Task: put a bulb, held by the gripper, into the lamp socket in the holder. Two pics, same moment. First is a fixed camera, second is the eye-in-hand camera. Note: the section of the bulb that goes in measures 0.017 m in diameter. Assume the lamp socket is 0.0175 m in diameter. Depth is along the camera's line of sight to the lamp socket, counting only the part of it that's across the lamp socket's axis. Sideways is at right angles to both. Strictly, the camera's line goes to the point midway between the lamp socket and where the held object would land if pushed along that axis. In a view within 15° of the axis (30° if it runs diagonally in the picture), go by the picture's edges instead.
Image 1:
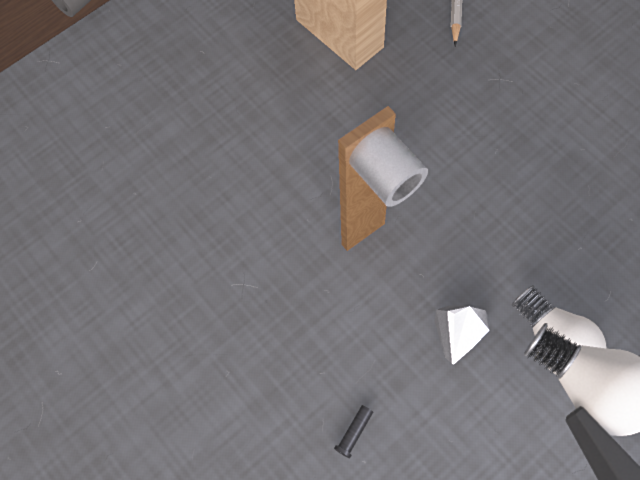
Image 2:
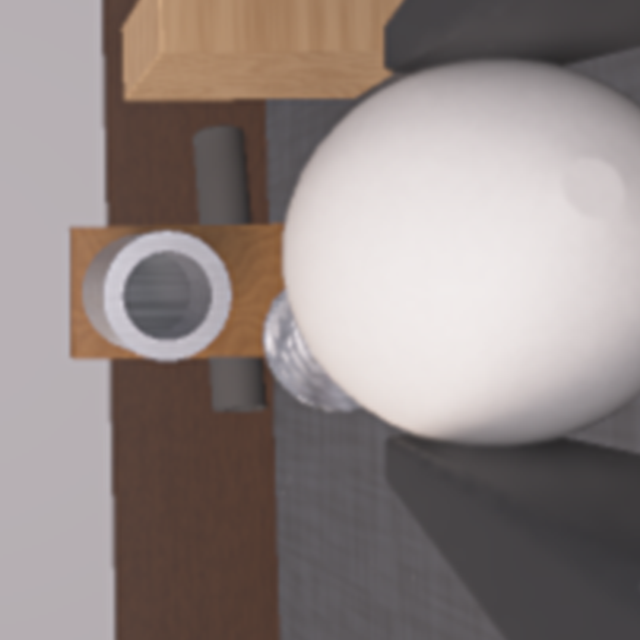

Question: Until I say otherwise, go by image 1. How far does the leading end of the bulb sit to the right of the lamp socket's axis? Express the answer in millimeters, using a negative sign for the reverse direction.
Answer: -3.0

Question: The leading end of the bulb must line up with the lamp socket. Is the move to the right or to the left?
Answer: right

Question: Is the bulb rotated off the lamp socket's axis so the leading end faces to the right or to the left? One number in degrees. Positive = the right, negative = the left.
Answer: -15

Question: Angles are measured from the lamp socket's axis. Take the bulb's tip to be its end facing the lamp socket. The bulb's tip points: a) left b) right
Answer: a

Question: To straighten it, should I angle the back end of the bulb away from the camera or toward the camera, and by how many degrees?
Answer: Toward the camera, 7 degrees

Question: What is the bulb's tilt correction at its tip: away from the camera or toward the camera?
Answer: The tip needs 7° away from the camera.

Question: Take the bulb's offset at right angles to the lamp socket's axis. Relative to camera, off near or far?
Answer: Near
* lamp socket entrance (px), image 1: (407, 187)
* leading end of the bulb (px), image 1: (534, 338)
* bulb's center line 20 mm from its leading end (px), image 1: (576, 366)
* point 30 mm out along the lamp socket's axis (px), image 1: (450, 235)
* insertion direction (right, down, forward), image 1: [-0.60, -0.73, 0.33]
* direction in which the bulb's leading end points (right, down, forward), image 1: [-0.80, -0.54, 0.24]
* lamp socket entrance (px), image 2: (167, 295)
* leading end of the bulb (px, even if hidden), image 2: (329, 343)
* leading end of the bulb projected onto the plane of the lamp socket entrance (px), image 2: (166, 312)
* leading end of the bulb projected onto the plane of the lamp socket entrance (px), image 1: (401, 191)
